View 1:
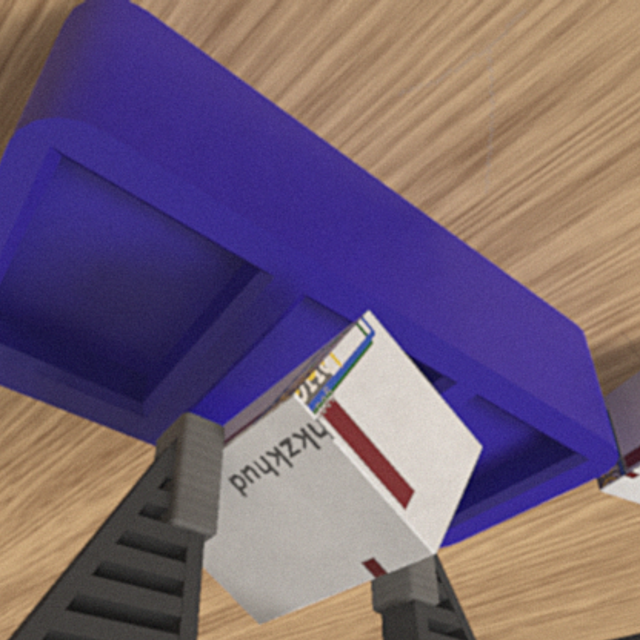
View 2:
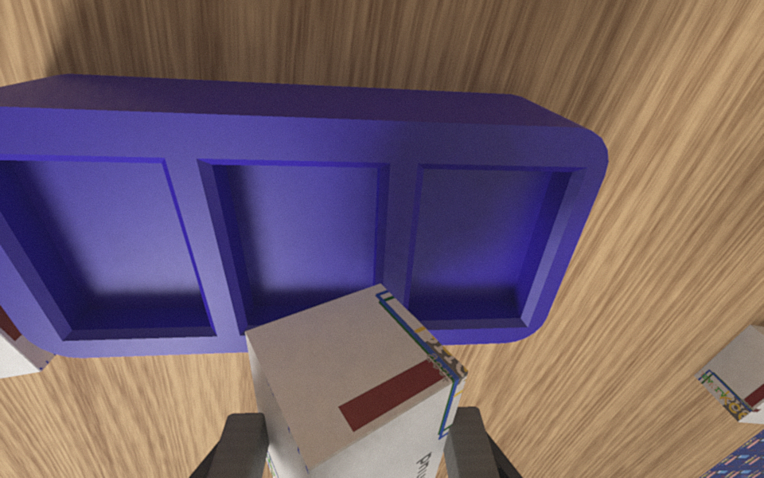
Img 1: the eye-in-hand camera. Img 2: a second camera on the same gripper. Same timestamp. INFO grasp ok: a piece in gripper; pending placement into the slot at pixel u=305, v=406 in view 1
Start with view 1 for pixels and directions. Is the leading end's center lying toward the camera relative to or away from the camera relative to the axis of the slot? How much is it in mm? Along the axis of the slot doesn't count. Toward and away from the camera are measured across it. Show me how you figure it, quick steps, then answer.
View 1: leading end at [342, 434], slot at [305, 406]
View 2: leading end at [320, 372], slot at [305, 260]
Let g be the gap along the axis, d the offset away from view 1's camera, and s the offset to the right in view 1
s ≈ 7.3 mm
In view 1 it looks 4.8 mm out along the axis: 0.78 g + 0.62 d - 0.02 s = 4.8
In view 2 it looks 24.7 mm out along the axis: 0.59 g - 0.52 d + 0.61 s = 24.7
Solving: g = 19.6 mm, d = -16.7 mm
Answer: Toward, 16.7 mm
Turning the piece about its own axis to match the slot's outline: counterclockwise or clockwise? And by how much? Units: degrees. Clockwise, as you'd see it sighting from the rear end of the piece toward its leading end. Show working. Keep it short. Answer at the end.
Across its leading end, its midline runs from [289, 373] to [393, 492]
Matched to the slot, that would run from [287, 375] to [395, 490]
So it's rolled about 3° clockwise
Answer: Counterclockwise, 3 degrees
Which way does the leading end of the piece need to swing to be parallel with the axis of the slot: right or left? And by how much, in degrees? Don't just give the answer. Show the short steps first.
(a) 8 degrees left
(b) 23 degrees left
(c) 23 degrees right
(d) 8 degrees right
Leading end at [342, 434]
20 mm back along its center line: [295, 498]
If it were straight, that would be at [343, 531]
The difference has a component of 48.1 px left
At about 6.11 px/mm, that's 48.1 / 6.11 = 7.9 mm
Its rear end leans asin(7.9 / 20) = 23° that way, so its leading end points right
Answer: b
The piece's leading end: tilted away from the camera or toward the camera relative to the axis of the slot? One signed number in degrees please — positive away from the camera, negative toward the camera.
+19
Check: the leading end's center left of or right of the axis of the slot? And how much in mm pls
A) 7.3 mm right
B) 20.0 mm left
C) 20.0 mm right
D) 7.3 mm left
A
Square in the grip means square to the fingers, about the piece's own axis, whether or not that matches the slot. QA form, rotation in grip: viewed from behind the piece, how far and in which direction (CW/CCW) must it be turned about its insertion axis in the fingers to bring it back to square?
3° CCW
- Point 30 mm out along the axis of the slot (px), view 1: [302, 527]
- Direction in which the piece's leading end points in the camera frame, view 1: [0.42, -0.55, 0.72]
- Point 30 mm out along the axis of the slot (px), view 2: [286, 359]
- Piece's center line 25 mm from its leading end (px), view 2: [379, 469]
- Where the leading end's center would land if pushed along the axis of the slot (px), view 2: [325, 312]
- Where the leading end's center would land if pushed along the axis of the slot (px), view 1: [341, 354]
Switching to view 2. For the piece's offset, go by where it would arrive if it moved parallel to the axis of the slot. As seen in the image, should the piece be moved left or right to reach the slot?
Left
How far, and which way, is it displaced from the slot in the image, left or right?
6.9 mm right
